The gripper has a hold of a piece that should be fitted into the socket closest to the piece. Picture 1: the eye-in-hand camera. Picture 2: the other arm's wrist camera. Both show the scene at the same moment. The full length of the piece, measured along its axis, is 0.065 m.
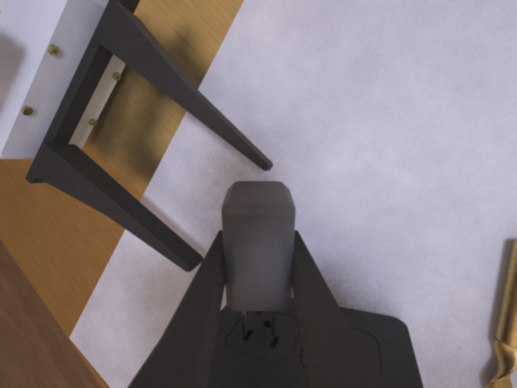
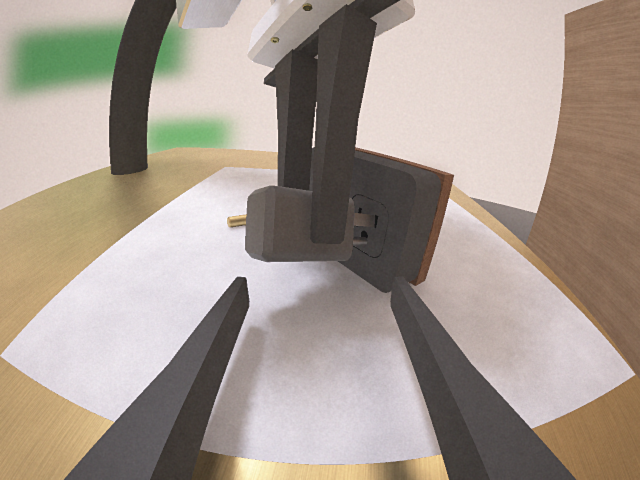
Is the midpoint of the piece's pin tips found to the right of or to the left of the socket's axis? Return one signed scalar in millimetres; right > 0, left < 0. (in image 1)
-3.0

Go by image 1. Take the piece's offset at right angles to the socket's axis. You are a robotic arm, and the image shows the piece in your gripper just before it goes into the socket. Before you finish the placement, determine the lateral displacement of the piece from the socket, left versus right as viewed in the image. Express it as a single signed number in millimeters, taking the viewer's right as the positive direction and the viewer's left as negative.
-3.0 mm

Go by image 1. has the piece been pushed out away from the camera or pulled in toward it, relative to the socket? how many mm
pushed out away from the camera, 2.0 mm

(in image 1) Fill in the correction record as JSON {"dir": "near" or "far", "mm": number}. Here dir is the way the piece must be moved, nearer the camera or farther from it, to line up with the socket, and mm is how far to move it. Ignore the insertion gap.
{"dir": "near", "mm": 2.0}

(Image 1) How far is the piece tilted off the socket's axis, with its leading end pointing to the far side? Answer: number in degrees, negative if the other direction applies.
12

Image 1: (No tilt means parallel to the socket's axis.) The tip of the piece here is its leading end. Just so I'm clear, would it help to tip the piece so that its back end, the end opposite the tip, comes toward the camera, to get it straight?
No

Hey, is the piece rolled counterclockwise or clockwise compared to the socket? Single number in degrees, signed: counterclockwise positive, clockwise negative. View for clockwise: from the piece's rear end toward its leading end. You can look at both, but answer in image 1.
21

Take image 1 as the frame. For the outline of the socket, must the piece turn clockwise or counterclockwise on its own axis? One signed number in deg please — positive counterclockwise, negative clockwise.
-21

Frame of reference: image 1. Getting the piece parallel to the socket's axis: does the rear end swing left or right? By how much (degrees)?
1° left
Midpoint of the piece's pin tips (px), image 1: (258, 321)
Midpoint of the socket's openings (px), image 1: (264, 331)
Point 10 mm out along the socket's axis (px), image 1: (264, 311)
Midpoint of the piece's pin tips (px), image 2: (365, 230)
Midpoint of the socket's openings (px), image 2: (365, 225)
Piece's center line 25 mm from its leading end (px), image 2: (329, 228)
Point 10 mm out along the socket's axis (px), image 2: (353, 228)
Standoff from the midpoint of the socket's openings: 3.7 mm
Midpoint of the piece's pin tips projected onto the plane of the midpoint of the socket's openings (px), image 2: (370, 229)
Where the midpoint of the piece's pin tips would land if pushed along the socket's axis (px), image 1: (258, 328)
